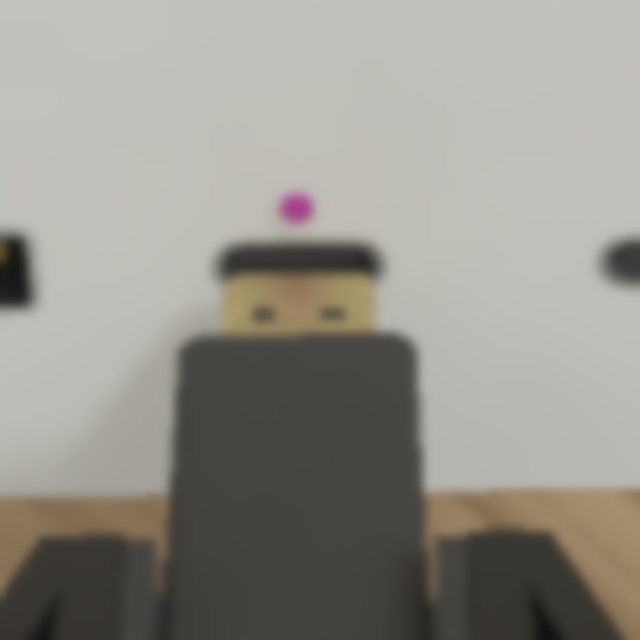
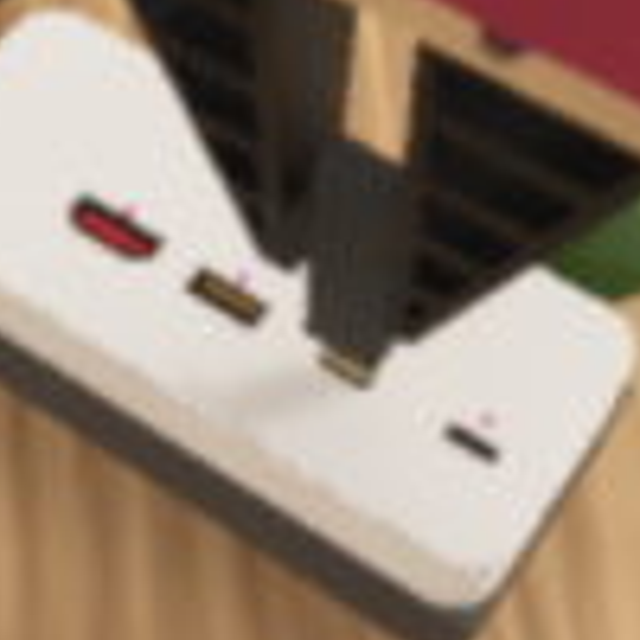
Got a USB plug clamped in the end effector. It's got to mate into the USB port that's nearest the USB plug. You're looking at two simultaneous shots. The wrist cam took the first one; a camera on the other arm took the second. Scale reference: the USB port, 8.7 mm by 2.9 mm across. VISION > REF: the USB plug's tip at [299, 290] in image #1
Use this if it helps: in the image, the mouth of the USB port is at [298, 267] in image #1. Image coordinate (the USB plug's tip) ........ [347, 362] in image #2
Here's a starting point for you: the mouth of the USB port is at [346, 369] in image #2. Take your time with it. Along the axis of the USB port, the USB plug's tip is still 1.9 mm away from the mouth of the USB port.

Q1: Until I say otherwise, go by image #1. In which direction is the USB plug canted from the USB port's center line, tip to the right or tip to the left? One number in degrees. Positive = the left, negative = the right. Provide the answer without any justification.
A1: 0

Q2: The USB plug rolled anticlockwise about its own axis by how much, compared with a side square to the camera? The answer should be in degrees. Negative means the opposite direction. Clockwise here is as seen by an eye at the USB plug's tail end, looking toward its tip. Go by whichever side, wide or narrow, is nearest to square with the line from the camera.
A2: 1
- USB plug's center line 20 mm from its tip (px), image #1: [297, 569]
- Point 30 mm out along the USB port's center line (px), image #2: [359, 251]
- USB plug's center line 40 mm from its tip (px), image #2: [367, 195]
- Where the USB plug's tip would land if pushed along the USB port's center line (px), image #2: [346, 369]
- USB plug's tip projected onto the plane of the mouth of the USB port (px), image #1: [299, 267]
